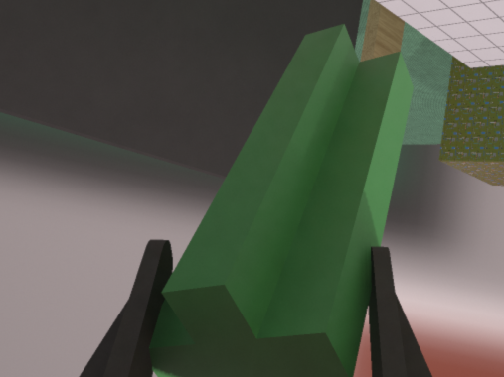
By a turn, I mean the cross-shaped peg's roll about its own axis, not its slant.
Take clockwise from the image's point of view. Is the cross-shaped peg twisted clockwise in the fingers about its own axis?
No
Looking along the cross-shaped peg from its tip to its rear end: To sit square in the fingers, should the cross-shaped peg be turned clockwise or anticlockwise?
Anticlockwise
